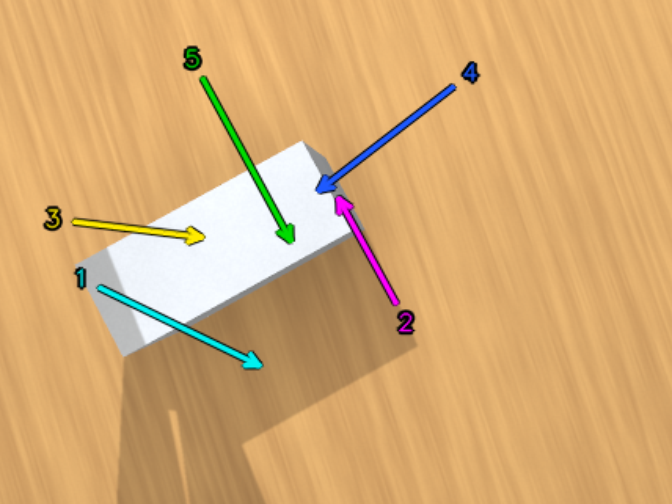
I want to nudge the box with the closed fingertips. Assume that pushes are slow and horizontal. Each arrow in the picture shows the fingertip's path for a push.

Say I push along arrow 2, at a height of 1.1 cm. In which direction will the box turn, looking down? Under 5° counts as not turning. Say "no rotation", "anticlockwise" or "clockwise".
anticlockwise
